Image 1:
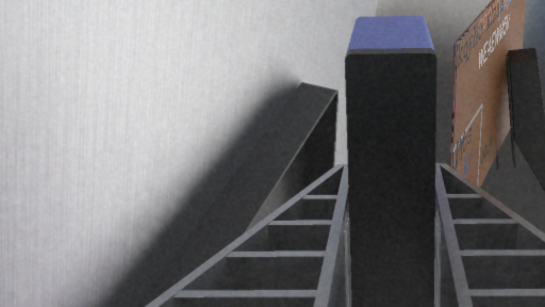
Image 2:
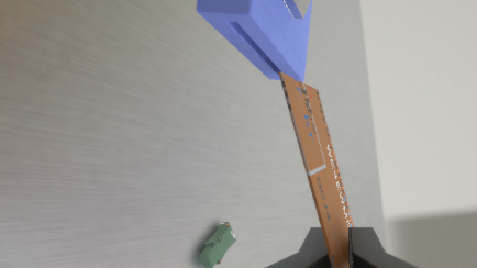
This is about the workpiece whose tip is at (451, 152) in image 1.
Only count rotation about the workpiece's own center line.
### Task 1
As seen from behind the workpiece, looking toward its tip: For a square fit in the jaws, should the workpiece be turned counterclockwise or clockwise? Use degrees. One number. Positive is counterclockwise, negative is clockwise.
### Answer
-8
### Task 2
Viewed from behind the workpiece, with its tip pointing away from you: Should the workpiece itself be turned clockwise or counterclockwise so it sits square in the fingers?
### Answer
clockwise
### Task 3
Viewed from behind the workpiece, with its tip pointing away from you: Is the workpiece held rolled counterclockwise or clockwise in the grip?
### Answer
counterclockwise
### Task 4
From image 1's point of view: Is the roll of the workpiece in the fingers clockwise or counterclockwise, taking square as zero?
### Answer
clockwise
